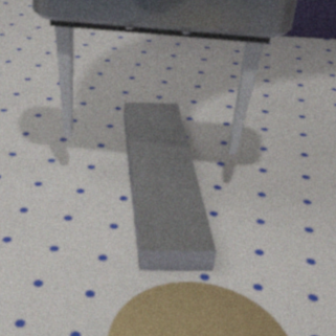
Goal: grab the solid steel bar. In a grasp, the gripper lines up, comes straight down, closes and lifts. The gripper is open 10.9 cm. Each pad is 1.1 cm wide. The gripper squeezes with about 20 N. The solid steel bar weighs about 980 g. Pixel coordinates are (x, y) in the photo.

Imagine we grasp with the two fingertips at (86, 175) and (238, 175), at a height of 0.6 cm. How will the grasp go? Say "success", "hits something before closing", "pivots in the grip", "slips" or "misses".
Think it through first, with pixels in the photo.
Way in: clear.
The fingers overlap it by 0.9 cm from their tips.
Width at the pads: 4.3 cm
Once gripped, the pads press on it head-on.
Weight: about 980 g
Center of mass: (161, 173), 0.1 cm horizontally from the middle of where it's gripped
The pads can hold that.
Answer: success
